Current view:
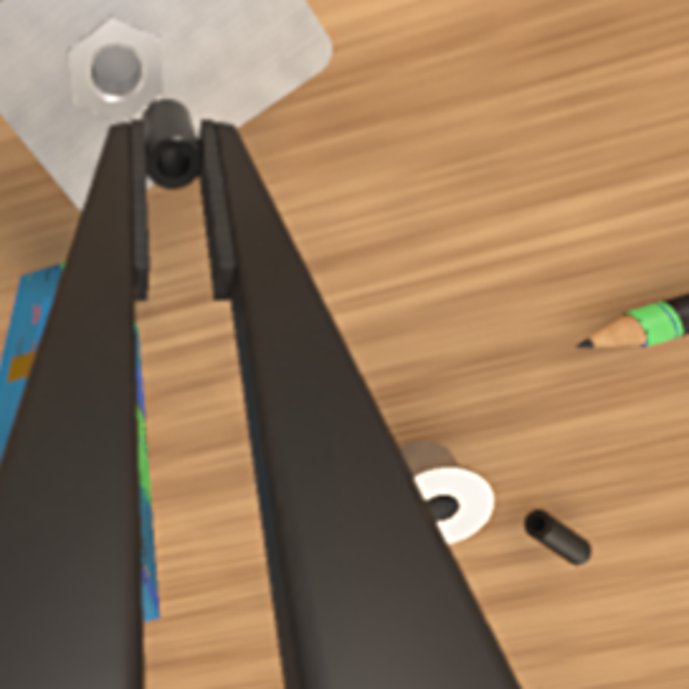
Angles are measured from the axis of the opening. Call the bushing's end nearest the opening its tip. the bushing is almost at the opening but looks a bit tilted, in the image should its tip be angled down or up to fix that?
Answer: its tip should be angled down.
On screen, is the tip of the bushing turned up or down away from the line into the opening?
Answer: up
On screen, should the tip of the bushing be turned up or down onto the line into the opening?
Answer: down
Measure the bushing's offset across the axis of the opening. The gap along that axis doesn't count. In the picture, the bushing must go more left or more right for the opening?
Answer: More left
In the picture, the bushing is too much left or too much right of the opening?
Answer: Too much right
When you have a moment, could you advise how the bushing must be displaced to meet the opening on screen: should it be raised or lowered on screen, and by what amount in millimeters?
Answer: Raised, 5.1 mm
